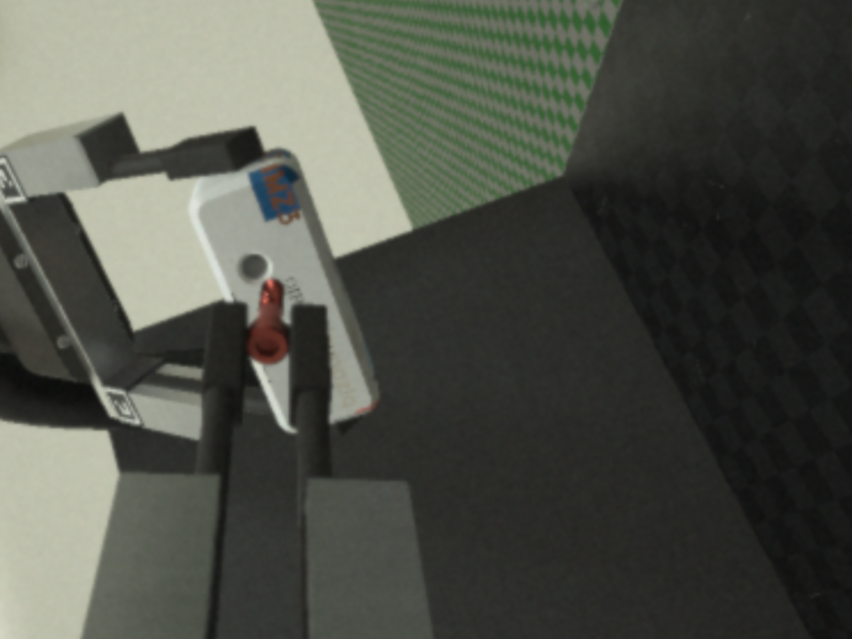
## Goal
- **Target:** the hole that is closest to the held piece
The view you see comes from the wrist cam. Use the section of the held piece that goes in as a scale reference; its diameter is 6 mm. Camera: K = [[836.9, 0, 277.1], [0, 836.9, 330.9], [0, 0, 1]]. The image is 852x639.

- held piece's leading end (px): (272, 289)
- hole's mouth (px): (254, 268)
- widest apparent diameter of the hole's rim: 27 px
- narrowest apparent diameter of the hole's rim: 25 px
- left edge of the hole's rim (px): (241, 267)
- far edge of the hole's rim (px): (254, 280)
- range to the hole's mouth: 21.2 cm
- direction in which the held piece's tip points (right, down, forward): [0.03, -0.44, 0.90]
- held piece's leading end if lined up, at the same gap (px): (253, 283)
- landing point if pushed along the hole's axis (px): (273, 273)
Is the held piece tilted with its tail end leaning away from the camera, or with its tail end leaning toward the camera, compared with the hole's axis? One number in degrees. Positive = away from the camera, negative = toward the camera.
+1
